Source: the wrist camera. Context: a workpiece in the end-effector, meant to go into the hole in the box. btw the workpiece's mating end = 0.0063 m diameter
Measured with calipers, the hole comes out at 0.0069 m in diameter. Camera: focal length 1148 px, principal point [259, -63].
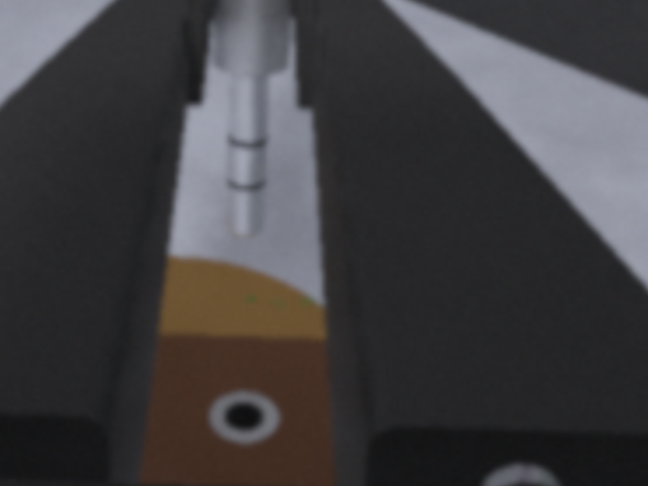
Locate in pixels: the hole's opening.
[244, 416]
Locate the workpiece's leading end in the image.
[244, 231]
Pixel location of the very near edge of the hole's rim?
[243, 432]
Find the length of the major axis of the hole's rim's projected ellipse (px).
42
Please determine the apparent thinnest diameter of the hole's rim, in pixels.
30
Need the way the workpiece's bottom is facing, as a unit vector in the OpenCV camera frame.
[-0.04, 0.97, 0.25]
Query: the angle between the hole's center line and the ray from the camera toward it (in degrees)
47.8
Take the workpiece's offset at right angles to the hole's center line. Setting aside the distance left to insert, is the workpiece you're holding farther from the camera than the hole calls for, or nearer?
Farther
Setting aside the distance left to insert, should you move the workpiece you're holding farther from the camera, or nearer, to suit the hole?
Nearer
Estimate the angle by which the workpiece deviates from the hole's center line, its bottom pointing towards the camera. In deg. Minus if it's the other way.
5.2
